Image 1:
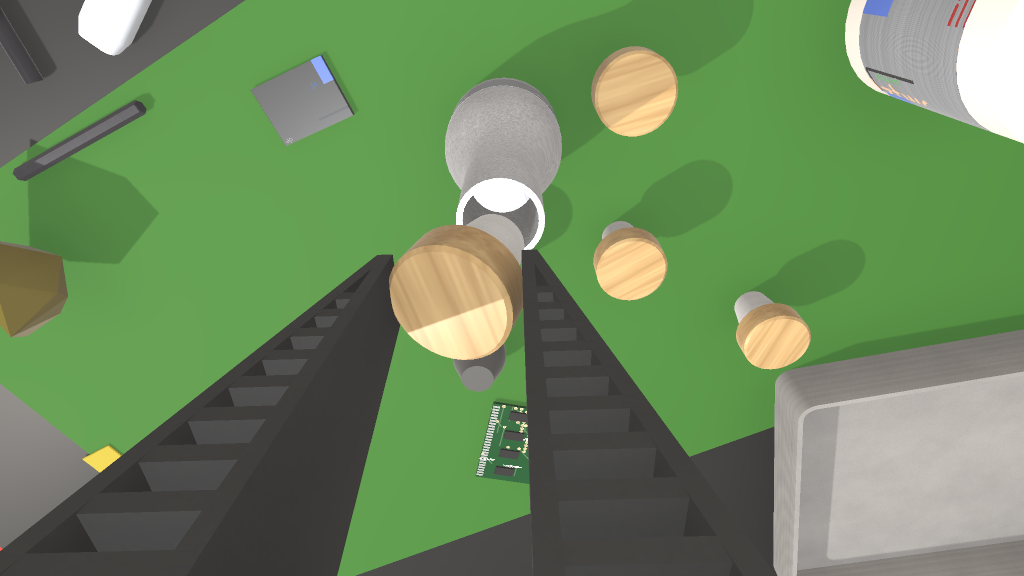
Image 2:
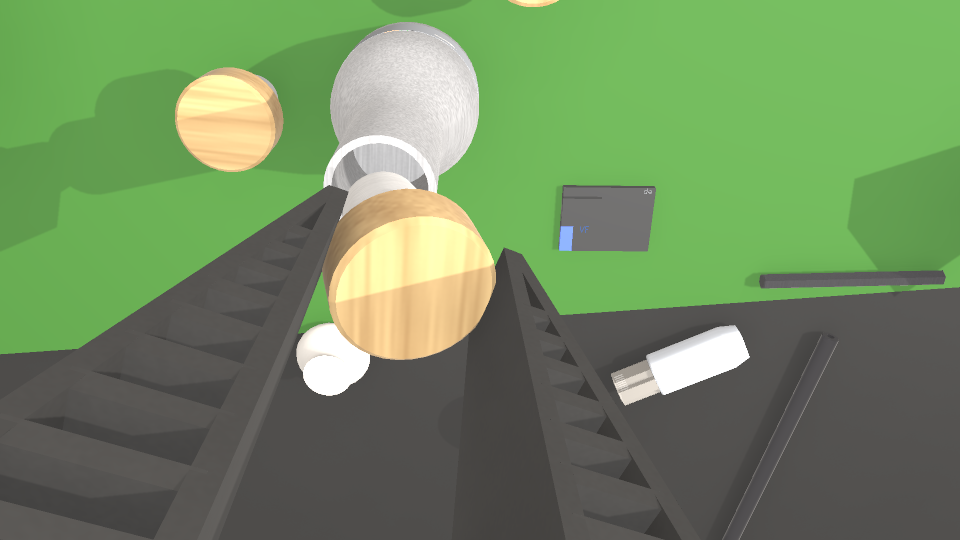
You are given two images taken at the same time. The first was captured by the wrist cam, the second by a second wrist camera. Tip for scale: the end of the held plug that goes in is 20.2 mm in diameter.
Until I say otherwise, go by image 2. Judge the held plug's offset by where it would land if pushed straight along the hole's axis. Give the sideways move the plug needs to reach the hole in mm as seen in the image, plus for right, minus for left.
-1.2 mm

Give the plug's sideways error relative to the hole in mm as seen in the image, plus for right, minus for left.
+1.2 mm

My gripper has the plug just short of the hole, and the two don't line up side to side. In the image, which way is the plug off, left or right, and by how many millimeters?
Right, 1.2 mm

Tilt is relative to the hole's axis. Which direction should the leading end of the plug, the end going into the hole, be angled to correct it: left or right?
right

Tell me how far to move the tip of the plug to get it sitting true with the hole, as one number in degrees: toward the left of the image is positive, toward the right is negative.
-17°

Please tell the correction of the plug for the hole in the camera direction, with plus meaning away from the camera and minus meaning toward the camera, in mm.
+1.0 mm

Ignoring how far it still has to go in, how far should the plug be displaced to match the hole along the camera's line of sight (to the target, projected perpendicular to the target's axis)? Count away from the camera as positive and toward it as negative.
+1.0 mm
